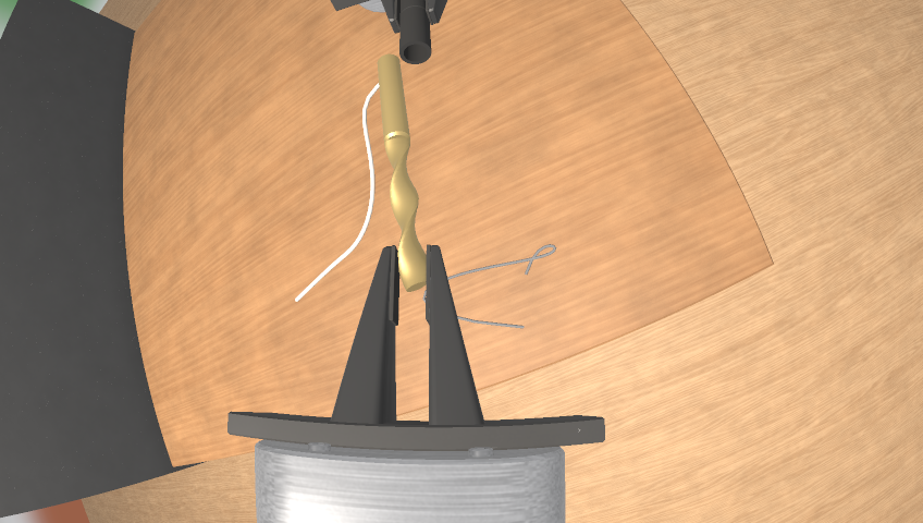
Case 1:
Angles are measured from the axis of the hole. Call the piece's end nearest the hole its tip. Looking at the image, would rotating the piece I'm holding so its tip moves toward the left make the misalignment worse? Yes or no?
Yes

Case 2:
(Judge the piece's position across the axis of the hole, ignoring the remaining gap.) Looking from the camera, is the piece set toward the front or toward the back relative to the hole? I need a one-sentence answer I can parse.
It is set toward the back.

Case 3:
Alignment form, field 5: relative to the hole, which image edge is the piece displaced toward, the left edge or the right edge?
Left edge

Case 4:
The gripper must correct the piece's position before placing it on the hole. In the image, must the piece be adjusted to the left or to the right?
To the right

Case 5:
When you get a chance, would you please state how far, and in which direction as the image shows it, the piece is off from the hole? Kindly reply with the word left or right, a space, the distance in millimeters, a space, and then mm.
left 10.3 mm
